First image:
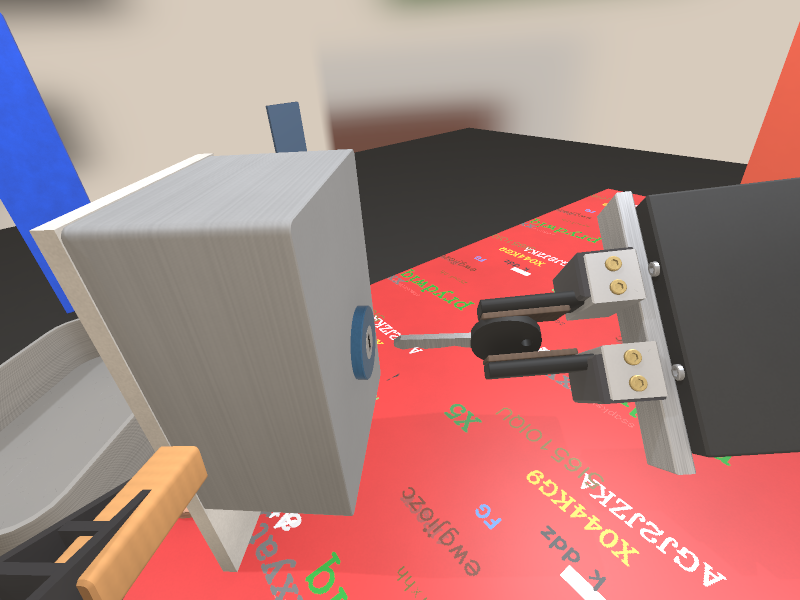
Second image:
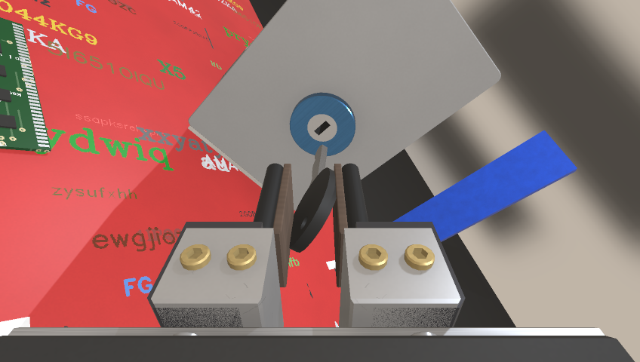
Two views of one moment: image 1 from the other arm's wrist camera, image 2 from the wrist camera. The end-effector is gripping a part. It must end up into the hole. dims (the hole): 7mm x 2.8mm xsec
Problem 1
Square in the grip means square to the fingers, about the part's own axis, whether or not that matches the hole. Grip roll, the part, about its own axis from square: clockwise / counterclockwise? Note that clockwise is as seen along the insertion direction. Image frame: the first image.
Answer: Clockwise

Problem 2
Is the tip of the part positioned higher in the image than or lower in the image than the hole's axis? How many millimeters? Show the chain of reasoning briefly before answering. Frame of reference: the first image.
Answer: Tip at [394, 342], hole at [369, 342]
Gap along the axis ≈ 8.8 mm
Pushed straight in, it lands at [371, 342]
Its miss has a component of 0.6 px down in the image
Scale that way ≈ 2.64 px/mm
Offset = 0.6 / 2.64 = 0.2 mm
Answer: Lower, 0.2 mm

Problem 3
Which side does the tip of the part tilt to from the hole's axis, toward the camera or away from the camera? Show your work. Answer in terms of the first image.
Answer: If it were straight, the part would be seen about 83° from end-on
It's seen about 80° from end-on
Its tail end leans 83 - 80 = 3° toward the camera, so its tip points away from the camera
Answer: Away

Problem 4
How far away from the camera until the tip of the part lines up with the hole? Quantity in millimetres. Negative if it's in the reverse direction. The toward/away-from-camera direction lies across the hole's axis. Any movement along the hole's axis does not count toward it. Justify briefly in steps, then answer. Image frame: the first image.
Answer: The first image: tip at [394, 342], hole at [369, 342]
The second image: tip at [321, 149], hole at [322, 128]
Let g be the gap along the axis, d the offset away from the first image's camera, and s the offset downward in the first image
s ≈ 0.2 mm
In the first image it looks 9.6 mm out along the axis: 0.98 g + 0.18 d = 9.6
In the second image it looks 8.3 mm out along the axis: 0.43 g + 0.86 d + 0.27 s = 8.3
Solving: g = 8.8 mm, d = 5.2 mm
Answer: -5.2

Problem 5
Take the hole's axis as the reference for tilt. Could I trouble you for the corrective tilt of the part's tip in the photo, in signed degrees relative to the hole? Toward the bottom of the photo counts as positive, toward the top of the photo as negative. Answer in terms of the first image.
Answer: -2°

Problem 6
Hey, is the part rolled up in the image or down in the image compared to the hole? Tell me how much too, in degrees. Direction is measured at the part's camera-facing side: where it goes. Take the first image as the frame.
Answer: Down, 15°
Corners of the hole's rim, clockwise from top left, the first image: [368, 332], [370, 347], [369, 351], [367, 337]
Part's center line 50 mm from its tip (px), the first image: [528, 338]
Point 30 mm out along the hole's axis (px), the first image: [449, 342]
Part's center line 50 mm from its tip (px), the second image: [309, 227]
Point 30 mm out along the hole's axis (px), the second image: [314, 165]
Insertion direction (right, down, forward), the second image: [0.09, -0.56, 0.82]
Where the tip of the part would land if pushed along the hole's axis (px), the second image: [323, 139]
